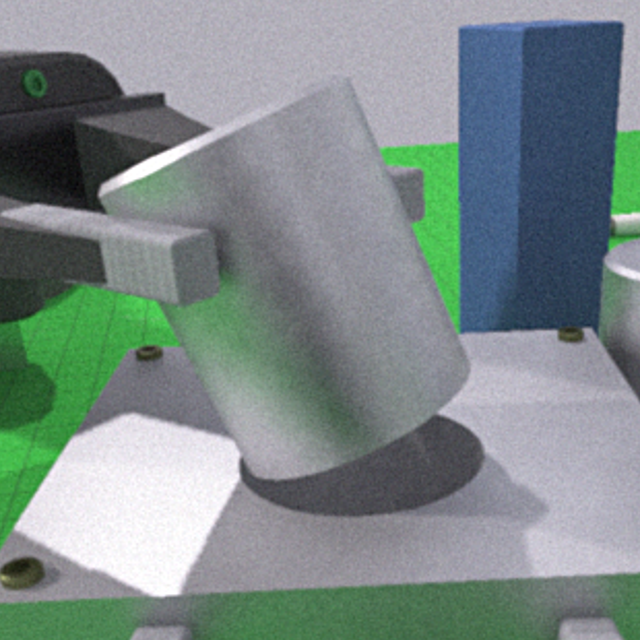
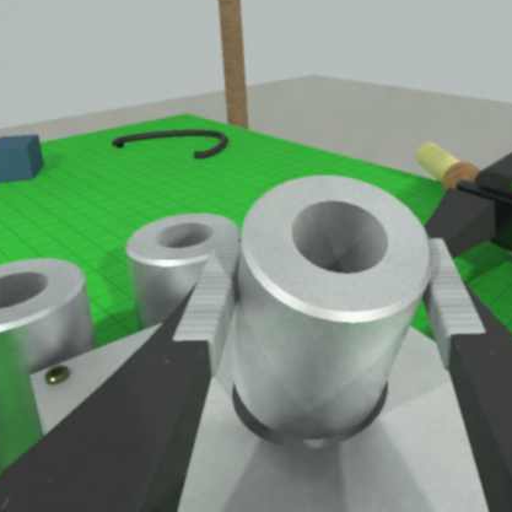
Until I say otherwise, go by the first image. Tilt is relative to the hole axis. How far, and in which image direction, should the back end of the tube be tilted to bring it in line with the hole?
21° to the right
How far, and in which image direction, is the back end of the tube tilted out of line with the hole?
21° to the left
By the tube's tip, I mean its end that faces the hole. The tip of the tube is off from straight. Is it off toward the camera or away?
toward
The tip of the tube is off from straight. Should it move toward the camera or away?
away
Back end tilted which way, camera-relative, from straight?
Away from the camera.
